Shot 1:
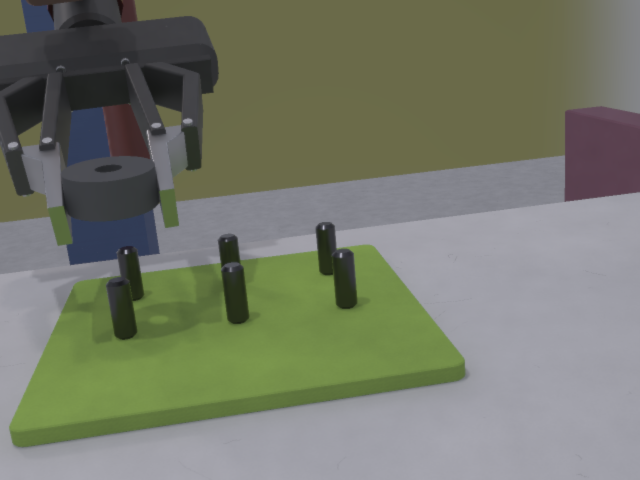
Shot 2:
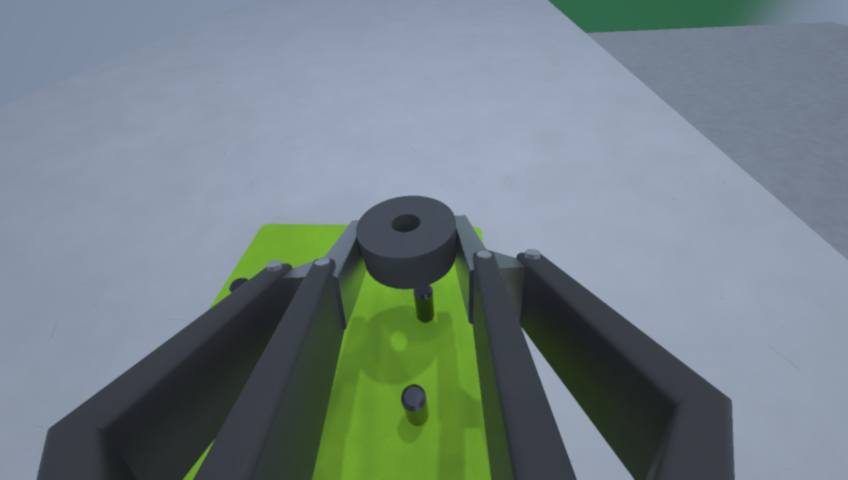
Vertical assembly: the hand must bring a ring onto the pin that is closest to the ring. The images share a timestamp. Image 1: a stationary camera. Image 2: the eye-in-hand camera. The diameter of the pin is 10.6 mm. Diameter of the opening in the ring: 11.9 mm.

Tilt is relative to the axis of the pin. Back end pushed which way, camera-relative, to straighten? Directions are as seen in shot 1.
Away from the camera.
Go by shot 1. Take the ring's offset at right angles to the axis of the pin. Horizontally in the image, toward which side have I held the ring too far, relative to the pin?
The right.
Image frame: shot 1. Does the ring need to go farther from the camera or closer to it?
Closer to the camera, by 3.4 mm.
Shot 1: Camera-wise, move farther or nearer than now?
Nearer
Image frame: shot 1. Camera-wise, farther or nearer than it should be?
Farther
